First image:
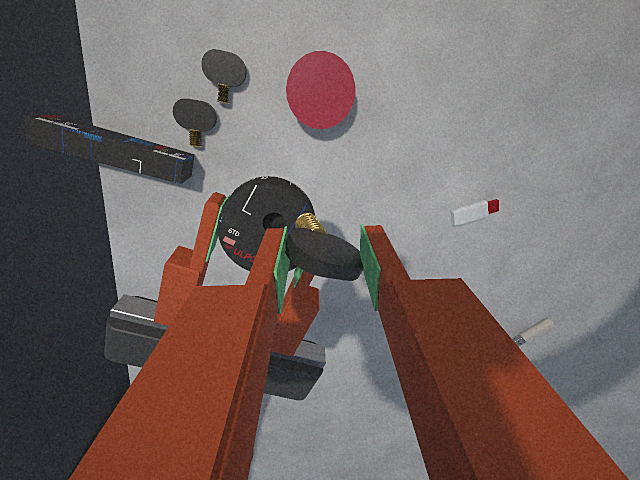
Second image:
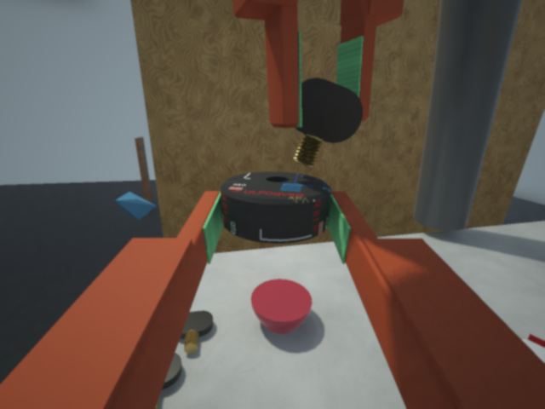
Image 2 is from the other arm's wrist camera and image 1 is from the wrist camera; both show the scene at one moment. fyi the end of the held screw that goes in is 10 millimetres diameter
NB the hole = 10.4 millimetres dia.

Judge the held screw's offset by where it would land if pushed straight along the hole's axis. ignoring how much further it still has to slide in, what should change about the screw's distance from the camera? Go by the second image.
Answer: make it closer

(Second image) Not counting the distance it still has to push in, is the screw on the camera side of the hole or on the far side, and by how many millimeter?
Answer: On the far side, 8.6 mm.

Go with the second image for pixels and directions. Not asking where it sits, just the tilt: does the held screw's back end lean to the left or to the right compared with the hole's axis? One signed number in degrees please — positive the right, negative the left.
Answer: 18.4

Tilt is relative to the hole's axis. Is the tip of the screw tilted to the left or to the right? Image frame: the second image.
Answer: The tip is tilted to the left.
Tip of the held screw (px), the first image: (305, 222)
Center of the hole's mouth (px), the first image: (274, 223)
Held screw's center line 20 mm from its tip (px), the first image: (322, 248)
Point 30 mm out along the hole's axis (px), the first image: (269, 255)
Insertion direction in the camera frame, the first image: [-0.09, -0.43, 0.90]
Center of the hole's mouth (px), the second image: (277, 179)
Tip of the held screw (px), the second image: (303, 163)
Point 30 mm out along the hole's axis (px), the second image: (279, 105)
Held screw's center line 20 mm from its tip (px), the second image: (320, 119)
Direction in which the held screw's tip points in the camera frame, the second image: [-0.33, 0.87, 0.35]
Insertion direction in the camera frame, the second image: [-0.02, 0.94, 0.34]
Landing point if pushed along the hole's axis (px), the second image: (302, 175)
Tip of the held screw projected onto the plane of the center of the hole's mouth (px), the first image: (305, 217)

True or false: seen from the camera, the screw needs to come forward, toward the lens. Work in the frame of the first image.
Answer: False

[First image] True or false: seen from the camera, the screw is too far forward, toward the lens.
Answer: True

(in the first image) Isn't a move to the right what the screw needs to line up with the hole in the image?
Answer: No

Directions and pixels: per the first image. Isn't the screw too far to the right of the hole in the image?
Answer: Yes
